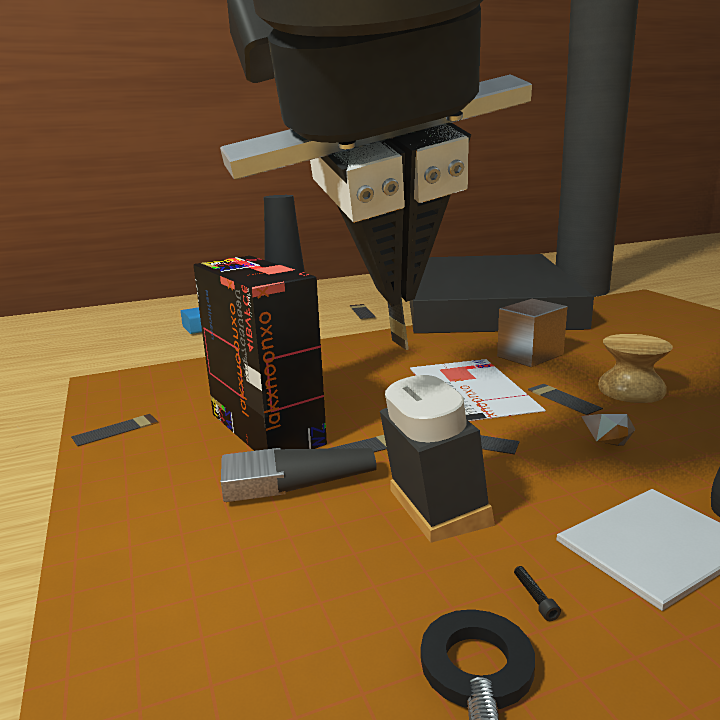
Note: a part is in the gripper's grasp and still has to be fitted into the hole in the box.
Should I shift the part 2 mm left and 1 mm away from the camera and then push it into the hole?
No. That move goes the wrong way. Swing the part's rear end 2° toward the camera, pivoting on its tip. Move the part 2 mm right and 1 mm away from the camera. Then guide it straight in.

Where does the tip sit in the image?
(400,344)

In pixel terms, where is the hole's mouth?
(412,393)

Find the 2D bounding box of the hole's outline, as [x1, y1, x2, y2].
[401, 385, 422, 400]

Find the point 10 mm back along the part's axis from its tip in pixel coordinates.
(396,320)

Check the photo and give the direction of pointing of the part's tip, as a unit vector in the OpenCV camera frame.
[0.14, 0.92, 0.36]

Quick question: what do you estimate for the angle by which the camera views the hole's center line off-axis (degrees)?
63°

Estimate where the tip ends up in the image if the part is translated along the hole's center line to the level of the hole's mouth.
(408,394)

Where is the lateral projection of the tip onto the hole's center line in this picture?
(404,343)
